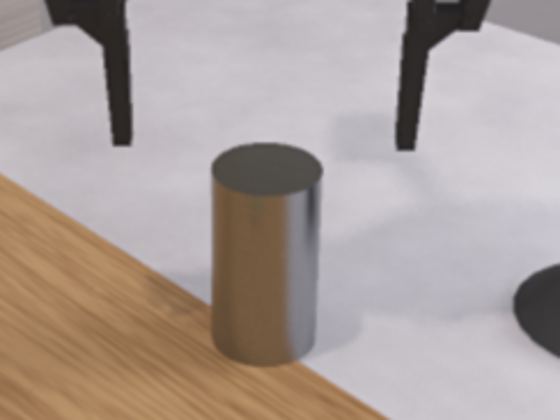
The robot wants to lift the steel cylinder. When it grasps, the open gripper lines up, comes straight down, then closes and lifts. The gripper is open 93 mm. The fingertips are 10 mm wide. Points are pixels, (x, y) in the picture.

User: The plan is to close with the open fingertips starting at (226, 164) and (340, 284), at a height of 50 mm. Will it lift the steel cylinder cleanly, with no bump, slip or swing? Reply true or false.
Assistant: true
